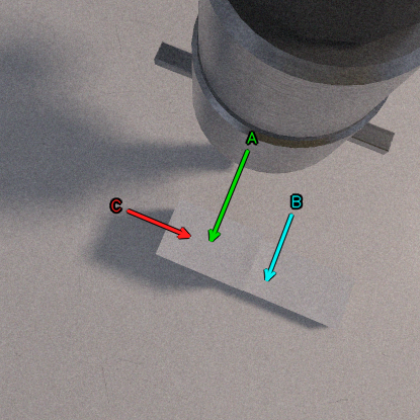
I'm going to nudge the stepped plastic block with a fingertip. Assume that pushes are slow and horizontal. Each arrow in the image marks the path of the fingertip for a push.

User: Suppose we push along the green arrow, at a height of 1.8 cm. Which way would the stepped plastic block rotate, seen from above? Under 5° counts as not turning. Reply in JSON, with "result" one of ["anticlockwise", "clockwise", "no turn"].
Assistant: {"result": "anticlockwise"}
